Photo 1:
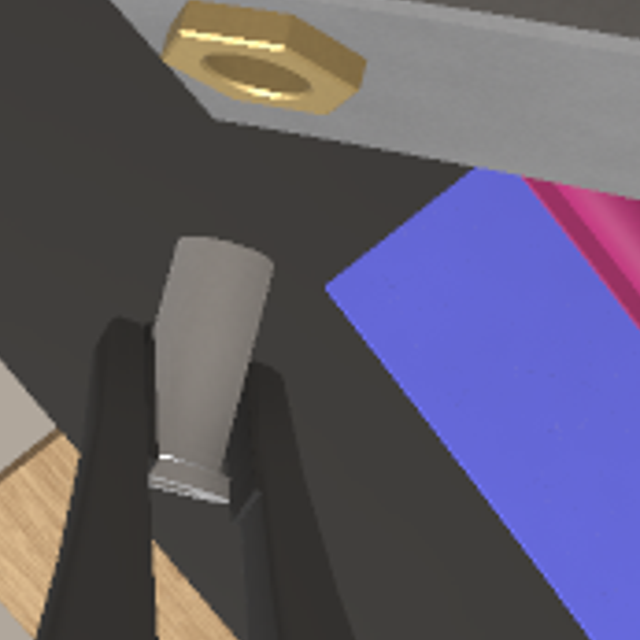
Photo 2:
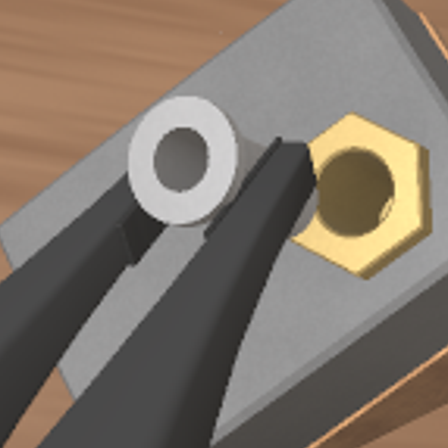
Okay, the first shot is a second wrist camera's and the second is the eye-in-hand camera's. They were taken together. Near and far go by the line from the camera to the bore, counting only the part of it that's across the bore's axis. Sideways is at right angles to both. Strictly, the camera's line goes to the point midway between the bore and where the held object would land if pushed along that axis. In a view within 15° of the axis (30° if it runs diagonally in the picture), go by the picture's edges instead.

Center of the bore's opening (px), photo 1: [256, 76]
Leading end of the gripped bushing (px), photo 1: [226, 252]
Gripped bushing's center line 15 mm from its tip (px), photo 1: [187, 398]
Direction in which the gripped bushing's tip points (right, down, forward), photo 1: [0.27, -0.96, 0.11]
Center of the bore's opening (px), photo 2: [352, 192]
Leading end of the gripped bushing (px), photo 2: [280, 199]
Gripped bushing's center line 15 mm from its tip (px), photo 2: [220, 175]
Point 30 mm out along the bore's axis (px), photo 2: [249, 136]
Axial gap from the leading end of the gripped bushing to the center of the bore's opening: 19.9 mm
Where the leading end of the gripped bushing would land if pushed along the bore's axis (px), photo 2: [346, 229]
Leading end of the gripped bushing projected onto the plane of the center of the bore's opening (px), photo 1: [277, 68]
